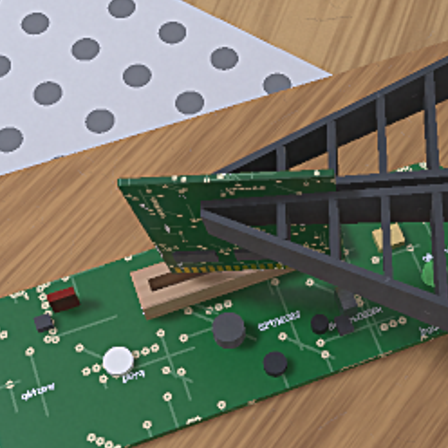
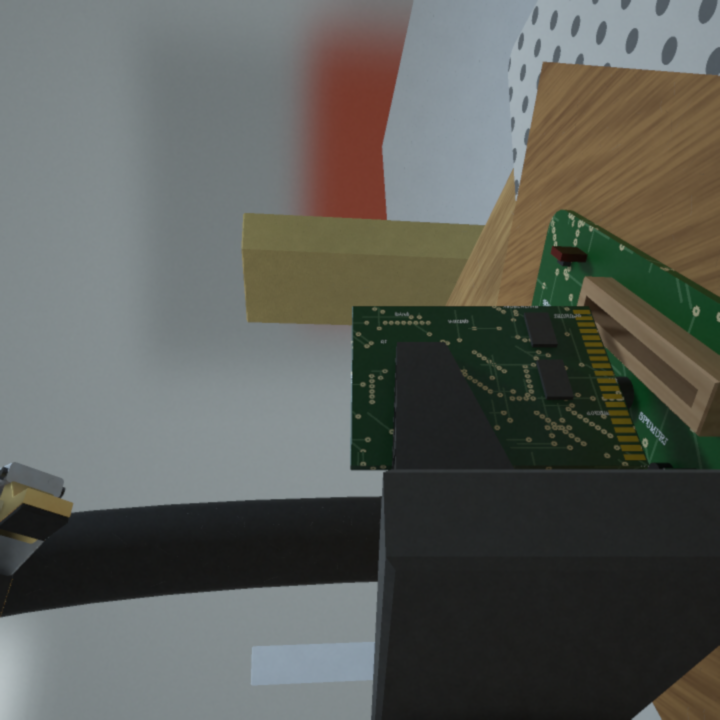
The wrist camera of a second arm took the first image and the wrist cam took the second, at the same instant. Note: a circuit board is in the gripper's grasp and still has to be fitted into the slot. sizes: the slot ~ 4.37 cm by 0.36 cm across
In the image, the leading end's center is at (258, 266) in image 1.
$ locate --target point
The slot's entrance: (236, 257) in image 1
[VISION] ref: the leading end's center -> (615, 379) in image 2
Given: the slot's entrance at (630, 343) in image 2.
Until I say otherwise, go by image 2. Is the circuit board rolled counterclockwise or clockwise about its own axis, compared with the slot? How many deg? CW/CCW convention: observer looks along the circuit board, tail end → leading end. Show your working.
Across its leading end, its midline runs from (588, 309) to (648, 467)
Matched to the slot, that would run from (581, 335) to (660, 438)
So it's rolled about 20° clockwise
Answer: Clockwise, 20°

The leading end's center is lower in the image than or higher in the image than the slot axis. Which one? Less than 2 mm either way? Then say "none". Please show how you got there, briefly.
Leading end at (615, 379), slot at (630, 343)
Gap along the axis ≈ 3.6 mm
Pushed straight in, it lands at (632, 379)
Its miss has a component of 36.0 px down in the image
Scale that way ≈ 5.02 px/mm
Offset = 36.0 / 5.02 = 7.2 mm
Answer: Lower

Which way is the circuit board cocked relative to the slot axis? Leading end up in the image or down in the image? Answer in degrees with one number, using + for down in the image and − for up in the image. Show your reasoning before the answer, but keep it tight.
Leading end at (615, 379)
50 mm back along its center line: (362, 379)
If it were straight, that would be at (365, 374)
The difference has a component of 5.8 px down in the image
At about 5.18 px/mm, that's 5.8 / 5.18 = 1.1 mm
Its tail end leans asin(1.1 / 50) = 1° that way, so its leading end points up in the image
Answer: -1

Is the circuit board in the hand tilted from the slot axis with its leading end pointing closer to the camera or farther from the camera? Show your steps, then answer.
If it were straight, the circuit board would be seen about 60° from end-on
It's seen about 68° from end-on
Its tail end leans 68 - 60 = 8° farther from the camera, so its leading end points closer to the camera
Answer: Closer

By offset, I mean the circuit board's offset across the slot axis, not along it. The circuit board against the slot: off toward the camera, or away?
toward the camera

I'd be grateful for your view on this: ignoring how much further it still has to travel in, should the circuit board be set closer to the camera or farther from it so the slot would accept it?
farther
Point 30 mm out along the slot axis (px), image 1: (226, 196)
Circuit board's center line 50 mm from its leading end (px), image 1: (227, 181)
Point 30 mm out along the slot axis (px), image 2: (486, 339)
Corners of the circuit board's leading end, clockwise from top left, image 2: (589, 306), (649, 464), (646, 469), (587, 312)
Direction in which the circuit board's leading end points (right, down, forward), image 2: [1.00, 0.00, 0.00]
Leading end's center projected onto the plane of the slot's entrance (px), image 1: (259, 273)
